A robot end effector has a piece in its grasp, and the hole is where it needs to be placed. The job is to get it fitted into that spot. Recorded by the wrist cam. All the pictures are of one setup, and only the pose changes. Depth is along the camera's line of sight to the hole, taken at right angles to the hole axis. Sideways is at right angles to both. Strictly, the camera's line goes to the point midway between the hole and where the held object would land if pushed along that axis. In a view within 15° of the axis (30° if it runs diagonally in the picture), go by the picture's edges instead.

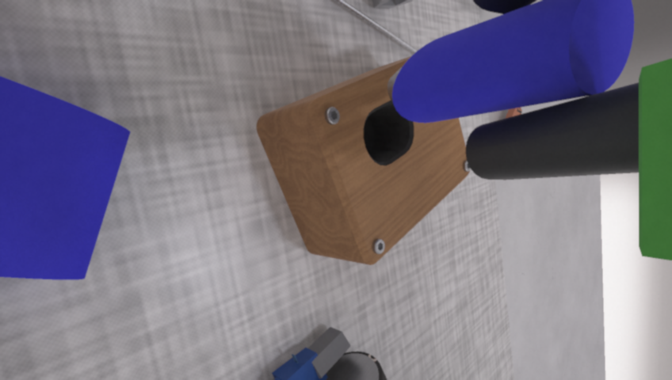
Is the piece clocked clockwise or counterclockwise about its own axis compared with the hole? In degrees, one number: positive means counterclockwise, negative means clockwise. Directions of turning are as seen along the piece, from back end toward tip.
-2
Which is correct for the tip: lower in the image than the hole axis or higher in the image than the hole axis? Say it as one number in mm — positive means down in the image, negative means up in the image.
-12
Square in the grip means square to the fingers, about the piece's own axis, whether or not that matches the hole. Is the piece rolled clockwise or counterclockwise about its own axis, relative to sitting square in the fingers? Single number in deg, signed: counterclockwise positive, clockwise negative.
25
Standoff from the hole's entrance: 7 mm

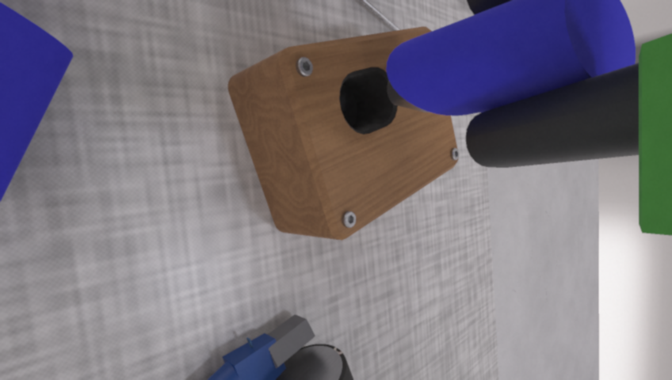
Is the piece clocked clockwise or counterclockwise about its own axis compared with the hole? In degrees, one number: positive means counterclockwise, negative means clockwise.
-13
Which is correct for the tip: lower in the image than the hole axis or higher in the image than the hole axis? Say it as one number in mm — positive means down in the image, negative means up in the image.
0
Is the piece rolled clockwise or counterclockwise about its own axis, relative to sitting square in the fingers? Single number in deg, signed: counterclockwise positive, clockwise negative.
9
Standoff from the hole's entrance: 6 mm

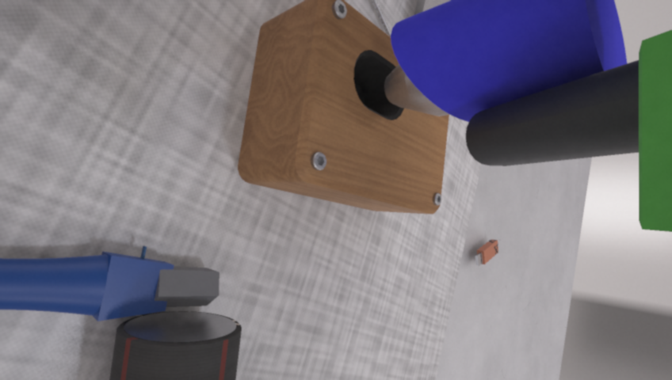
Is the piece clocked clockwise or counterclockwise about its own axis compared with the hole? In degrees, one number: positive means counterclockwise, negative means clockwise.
4
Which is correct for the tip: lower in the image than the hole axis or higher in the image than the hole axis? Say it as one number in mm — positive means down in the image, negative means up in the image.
2
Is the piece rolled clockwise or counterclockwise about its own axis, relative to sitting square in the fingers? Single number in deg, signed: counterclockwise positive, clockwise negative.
-5
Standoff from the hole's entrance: 7 mm

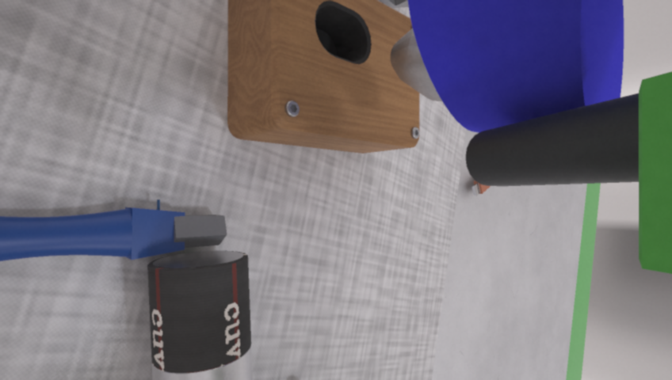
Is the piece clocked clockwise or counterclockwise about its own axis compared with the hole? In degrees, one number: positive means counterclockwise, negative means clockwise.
-30
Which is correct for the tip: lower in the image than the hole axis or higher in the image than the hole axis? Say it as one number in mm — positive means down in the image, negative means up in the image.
14
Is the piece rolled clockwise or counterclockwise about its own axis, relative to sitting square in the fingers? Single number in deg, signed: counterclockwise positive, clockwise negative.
-30
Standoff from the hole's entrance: 22 mm

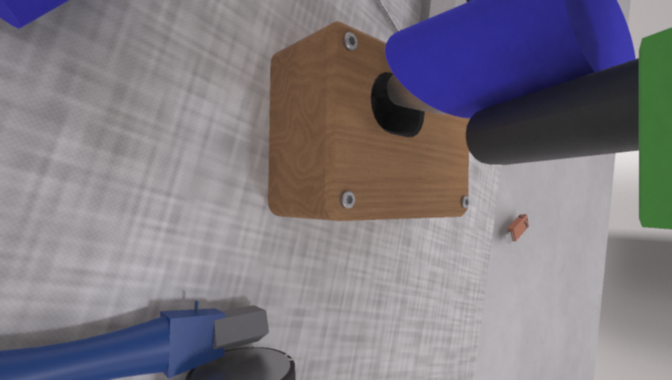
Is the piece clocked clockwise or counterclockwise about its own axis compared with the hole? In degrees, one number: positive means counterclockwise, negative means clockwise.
1
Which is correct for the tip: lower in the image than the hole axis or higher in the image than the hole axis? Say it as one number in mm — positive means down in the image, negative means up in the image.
-4
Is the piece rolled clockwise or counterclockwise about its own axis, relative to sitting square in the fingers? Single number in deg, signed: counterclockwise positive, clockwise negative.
0
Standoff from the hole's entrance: 2 mm
